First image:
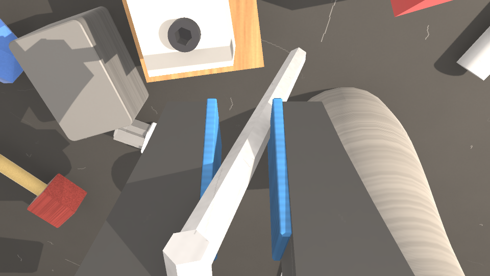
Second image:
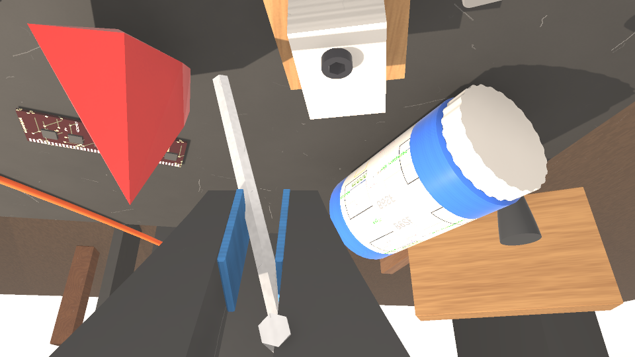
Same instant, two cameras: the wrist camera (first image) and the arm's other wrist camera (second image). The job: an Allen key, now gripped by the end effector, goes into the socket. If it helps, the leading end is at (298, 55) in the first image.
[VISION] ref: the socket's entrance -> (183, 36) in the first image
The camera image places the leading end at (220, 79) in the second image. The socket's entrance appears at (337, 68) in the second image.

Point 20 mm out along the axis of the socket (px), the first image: (170, 56)
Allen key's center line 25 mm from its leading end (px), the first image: (280, 88)
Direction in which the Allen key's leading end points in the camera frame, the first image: [0.29, -0.49, 0.82]
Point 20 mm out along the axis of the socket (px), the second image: (339, 122)
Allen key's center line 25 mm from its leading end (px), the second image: (238, 150)
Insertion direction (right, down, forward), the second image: [-0.01, -0.89, 0.46]
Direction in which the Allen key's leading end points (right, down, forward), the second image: [-0.29, -0.84, 0.45]
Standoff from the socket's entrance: 0.71 cm
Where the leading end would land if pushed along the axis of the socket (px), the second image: (223, 61)
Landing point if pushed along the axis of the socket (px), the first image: (295, 48)
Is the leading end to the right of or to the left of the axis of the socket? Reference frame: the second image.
Left
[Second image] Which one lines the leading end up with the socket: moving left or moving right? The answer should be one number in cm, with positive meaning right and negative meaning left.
3.41
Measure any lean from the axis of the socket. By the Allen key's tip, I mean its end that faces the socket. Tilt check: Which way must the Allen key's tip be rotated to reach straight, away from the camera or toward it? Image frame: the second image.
The tip must be rotated 3° toward the camera.
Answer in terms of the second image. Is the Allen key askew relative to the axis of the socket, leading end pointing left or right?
Left
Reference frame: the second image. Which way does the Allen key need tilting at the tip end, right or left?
Right
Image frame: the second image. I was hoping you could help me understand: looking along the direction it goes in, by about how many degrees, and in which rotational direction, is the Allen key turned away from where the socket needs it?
8° clockwise
